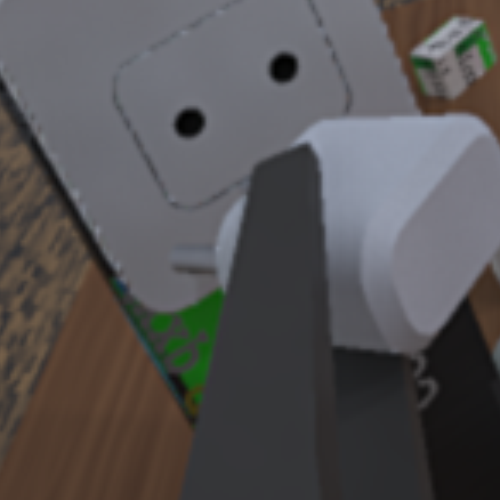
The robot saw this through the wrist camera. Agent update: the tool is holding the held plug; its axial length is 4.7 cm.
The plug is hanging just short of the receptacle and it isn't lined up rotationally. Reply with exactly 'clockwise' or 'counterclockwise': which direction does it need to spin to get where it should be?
counterclockwise
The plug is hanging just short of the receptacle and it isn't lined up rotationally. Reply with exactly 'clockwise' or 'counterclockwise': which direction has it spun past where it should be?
clockwise
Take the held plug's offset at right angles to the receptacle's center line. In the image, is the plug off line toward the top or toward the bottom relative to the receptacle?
Toward the bottom
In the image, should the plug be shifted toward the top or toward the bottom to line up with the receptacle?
Toward the top
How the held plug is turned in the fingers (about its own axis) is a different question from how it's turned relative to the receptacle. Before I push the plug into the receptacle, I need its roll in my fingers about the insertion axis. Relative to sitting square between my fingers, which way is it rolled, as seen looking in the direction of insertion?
Clockwise
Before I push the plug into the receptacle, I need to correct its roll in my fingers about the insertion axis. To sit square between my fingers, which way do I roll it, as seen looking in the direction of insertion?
Counterclockwise
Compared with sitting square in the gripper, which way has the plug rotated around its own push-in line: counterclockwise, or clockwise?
It has rotated clockwise, by 8 degrees.
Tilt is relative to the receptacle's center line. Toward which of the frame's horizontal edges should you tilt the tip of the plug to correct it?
Toward the top edge
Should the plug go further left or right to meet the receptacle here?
right
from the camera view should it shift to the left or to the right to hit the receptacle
to the right
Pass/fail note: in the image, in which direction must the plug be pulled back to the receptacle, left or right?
Right
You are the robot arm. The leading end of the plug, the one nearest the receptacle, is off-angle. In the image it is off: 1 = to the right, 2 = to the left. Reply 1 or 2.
2
